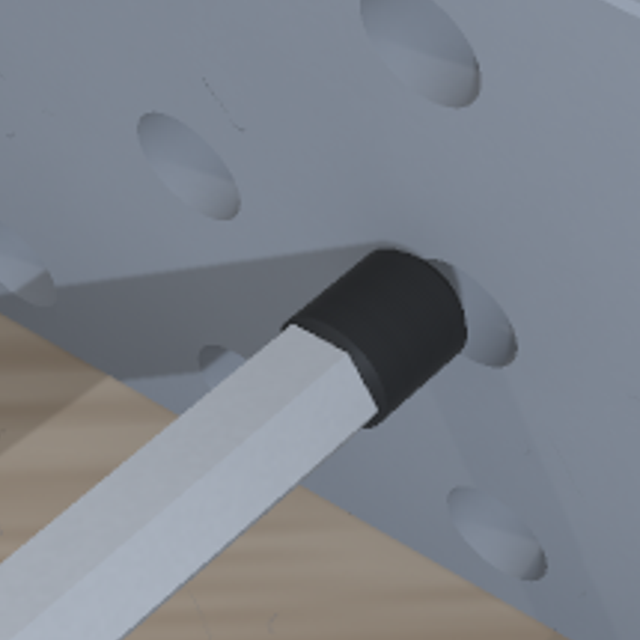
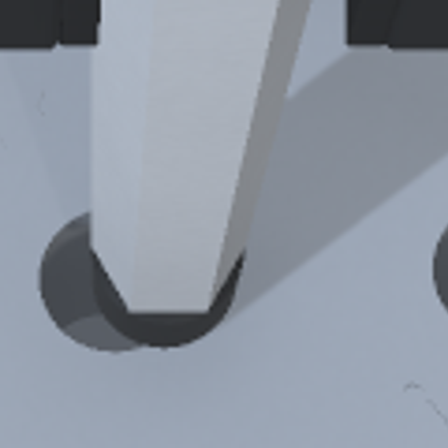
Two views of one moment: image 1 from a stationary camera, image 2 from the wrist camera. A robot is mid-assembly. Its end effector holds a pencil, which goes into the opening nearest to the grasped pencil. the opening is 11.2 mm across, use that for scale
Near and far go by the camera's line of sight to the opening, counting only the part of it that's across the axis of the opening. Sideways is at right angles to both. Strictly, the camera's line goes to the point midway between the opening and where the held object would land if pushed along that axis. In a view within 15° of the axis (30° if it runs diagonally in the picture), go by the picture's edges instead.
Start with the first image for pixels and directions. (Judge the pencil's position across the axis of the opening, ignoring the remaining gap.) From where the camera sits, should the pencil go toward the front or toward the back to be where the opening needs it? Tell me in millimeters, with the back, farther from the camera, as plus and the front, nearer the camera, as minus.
-1.9 mm
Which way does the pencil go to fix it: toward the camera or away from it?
Toward the camera, 1.9 mm.
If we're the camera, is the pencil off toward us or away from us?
away from us
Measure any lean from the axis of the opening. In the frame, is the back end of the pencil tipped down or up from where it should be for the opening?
up
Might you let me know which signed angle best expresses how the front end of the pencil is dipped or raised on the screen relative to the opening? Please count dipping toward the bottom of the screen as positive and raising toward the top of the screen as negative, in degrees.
+2°
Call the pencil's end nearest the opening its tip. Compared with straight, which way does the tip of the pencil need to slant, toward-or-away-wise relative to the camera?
Toward the camera
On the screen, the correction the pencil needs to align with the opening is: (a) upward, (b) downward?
(b) downward
